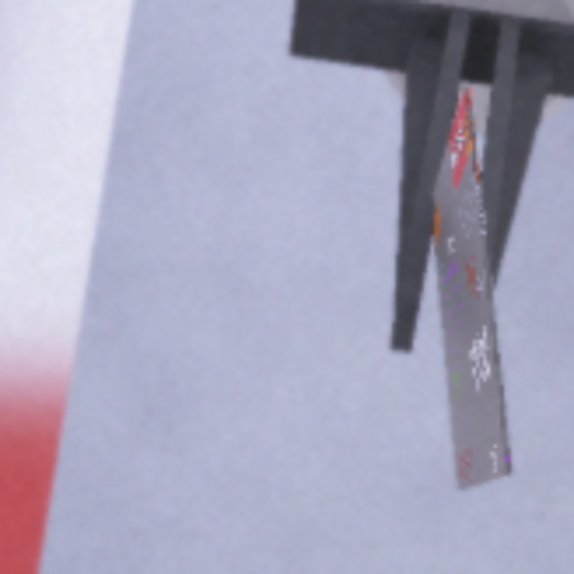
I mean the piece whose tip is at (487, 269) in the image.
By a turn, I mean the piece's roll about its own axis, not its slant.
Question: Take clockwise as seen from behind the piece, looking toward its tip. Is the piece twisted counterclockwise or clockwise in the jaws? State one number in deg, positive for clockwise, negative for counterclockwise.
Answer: 15

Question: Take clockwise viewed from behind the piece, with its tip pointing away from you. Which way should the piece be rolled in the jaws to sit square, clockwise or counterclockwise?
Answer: Counterclockwise

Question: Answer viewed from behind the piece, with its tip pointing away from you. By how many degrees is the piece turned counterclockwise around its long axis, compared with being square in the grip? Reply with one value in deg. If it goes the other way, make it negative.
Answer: -15

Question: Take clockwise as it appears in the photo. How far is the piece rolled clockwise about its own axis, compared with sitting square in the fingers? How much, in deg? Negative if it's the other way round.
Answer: -15
